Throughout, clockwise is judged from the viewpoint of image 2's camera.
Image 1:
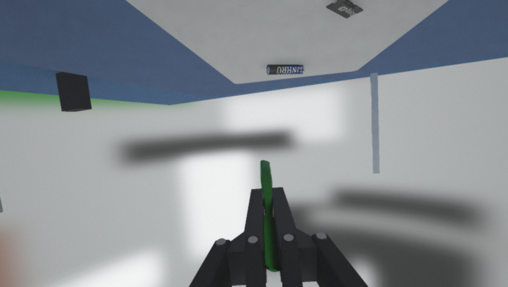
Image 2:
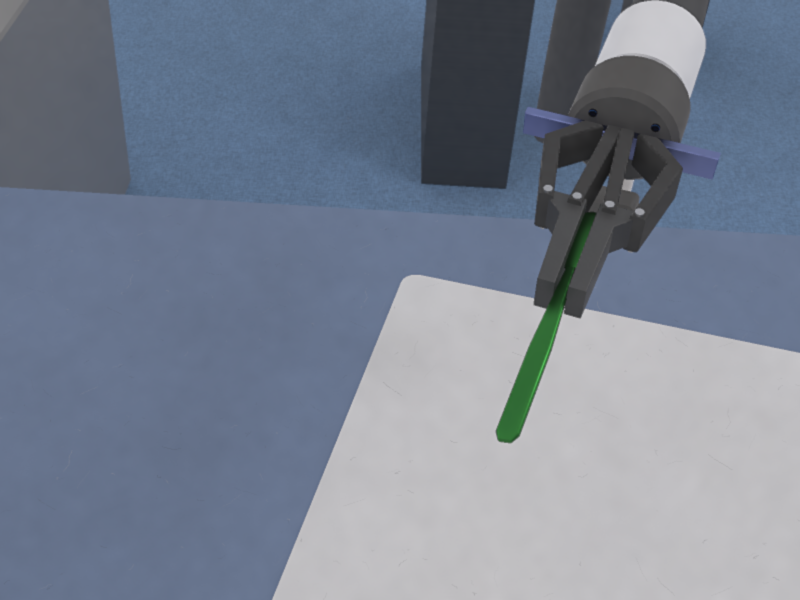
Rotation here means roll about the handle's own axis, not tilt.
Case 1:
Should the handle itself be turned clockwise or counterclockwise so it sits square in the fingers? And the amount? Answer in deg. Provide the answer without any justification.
clockwise, 19°
